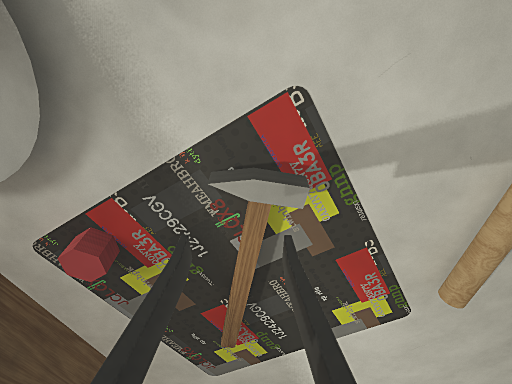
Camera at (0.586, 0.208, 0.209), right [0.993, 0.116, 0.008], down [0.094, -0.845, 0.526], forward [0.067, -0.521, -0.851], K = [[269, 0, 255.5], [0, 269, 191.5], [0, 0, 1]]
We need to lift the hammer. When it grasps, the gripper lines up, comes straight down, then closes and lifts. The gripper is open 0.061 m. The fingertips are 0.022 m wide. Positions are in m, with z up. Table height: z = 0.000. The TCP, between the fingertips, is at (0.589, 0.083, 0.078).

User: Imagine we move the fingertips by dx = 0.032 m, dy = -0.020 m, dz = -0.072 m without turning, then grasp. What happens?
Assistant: It's held firmly, and lifts cleanly.
